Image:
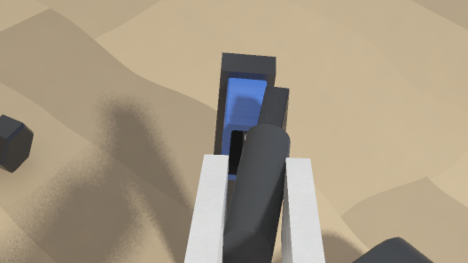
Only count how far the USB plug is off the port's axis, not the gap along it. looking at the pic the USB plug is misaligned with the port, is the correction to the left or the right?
to the left
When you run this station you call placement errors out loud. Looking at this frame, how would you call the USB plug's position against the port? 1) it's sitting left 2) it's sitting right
2
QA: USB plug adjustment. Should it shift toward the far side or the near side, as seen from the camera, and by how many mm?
Far side, 13.5 mm
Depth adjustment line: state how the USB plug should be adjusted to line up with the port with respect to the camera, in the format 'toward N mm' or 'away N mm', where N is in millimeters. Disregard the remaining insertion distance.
away 13.5 mm
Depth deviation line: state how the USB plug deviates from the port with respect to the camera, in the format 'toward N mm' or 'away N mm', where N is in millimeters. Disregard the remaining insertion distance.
toward 13.5 mm
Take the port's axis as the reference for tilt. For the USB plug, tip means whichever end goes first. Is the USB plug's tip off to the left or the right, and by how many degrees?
The right, 7°
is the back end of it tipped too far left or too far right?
left
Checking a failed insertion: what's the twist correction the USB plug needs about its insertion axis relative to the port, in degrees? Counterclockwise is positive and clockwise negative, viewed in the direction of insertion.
-3°
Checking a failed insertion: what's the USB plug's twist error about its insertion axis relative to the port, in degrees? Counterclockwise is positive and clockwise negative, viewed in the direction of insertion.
3°
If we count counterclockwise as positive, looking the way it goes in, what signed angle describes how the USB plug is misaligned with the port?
3°
